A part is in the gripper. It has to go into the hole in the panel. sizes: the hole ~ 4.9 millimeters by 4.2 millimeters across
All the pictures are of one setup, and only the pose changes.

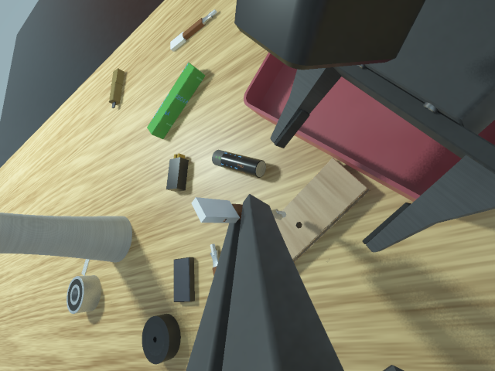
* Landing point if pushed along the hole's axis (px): (291, 216)
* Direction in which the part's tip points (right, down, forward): [0.65, 0.11, 0.75]
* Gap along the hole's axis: 11 mm

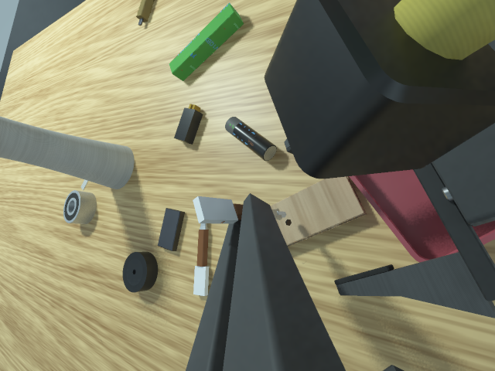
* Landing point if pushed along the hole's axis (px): (289, 215)
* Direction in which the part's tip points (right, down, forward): [0.65, 0.11, 0.75]
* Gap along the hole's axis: 10 mm

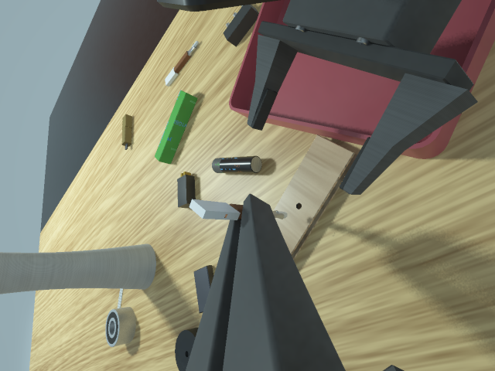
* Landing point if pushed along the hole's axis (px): (293, 216)
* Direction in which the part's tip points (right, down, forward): [0.67, 0.12, 0.73]
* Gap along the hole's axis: 11 mm

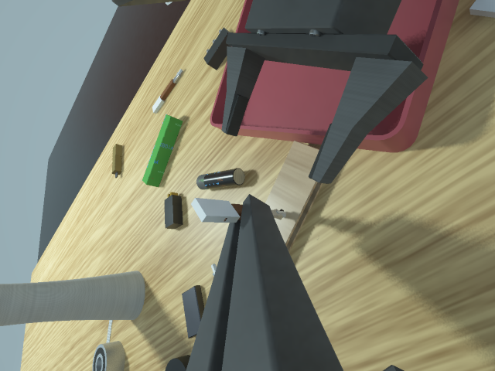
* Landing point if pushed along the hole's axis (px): (284, 214)
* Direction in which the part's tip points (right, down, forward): [0.65, 0.11, 0.75]
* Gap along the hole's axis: 0 mm

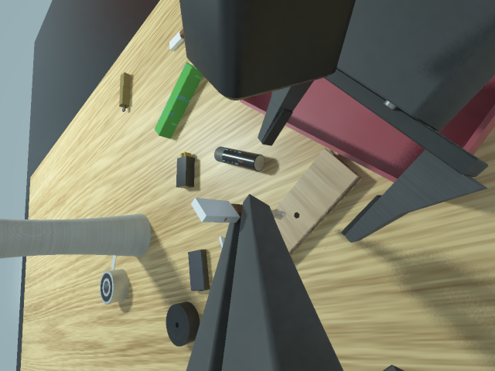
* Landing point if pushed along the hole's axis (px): (296, 215)
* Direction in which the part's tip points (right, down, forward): [0.65, 0.11, 0.75]
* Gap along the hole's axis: 17 mm

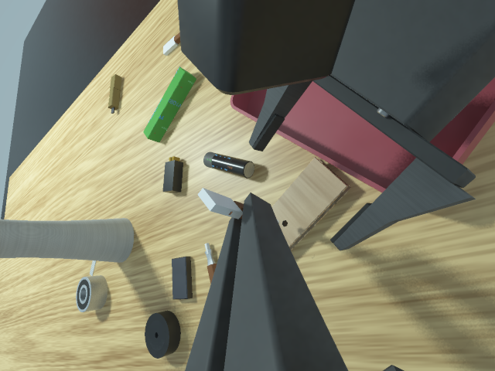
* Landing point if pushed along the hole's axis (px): (284, 223)
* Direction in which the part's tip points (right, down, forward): [0.53, 0.26, 0.81]
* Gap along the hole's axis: 11 mm

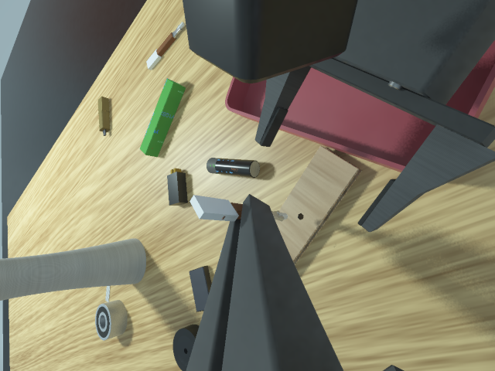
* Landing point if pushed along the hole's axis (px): (295, 216)
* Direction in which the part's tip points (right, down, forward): [0.68, 0.15, 0.72]
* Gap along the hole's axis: 15 mm

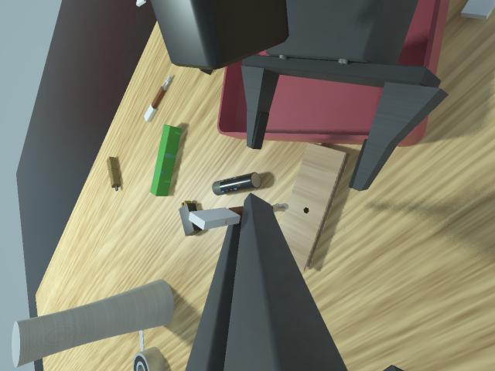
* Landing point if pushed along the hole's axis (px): (306, 206)
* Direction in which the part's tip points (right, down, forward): [0.68, -0.04, 0.73]
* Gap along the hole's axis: 27 mm
